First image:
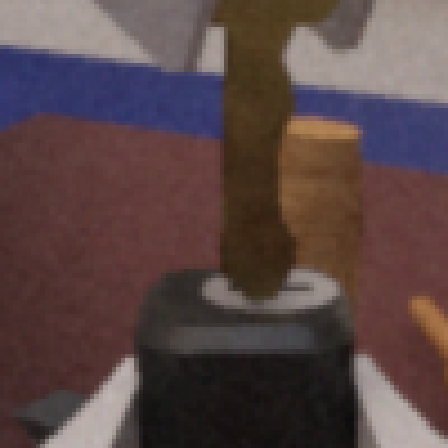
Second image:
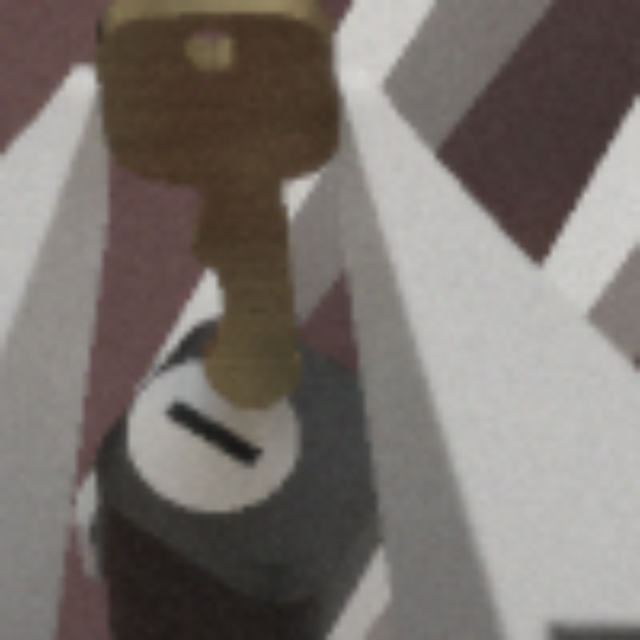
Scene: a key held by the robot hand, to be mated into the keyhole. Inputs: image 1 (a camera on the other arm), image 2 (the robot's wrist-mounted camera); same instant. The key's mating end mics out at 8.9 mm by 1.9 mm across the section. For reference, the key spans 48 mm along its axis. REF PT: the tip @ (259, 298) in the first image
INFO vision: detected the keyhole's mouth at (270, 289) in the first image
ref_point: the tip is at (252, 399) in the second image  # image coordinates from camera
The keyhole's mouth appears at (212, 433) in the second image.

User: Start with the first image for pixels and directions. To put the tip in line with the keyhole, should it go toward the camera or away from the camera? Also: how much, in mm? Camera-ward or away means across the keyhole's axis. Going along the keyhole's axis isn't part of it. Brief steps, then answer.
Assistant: The first image: tip at (259, 298), keyhole at (270, 289)
The second image: tip at (252, 399), keyhole at (212, 433)
Let g be the gap along the axis, d the offset away from the first image's camera, and s the offset to the right in the first image
s ≈ -1.1 mm
In the first image it looks -1.0 mm out along the axis: 0.95 g + 0.31 d = -1.0
In the second image it looks 2.7 mm out along the axis: 0.57 g - 0.66 d + 0.48 s = 2.7
Solving: g = 0.4 mm, d = -4.5 mm
Final answer: 4.5 mm away
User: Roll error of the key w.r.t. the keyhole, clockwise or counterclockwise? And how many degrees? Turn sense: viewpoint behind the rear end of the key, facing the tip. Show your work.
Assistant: Across its tip, its midline runs from (249, 300) to (270, 296)
Matched to the keyhole, that would run from (247, 298) to (272, 299)
So it's rolled about 33° counterclockwise
Final answer: 33° counterclockwise
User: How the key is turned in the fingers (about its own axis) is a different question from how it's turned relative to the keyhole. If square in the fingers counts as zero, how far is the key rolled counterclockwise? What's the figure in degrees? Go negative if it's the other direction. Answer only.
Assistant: -1
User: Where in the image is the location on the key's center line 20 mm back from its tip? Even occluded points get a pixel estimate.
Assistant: (263, 113)
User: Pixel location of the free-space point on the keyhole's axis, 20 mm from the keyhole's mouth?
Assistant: (265, 110)
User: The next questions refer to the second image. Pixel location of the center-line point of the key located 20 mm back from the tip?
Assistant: (235, 246)
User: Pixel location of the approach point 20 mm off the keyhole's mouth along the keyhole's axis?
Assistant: (205, 281)
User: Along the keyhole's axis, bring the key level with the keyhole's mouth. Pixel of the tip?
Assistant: (252, 402)
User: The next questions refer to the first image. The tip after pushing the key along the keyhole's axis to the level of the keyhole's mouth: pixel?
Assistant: (260, 302)
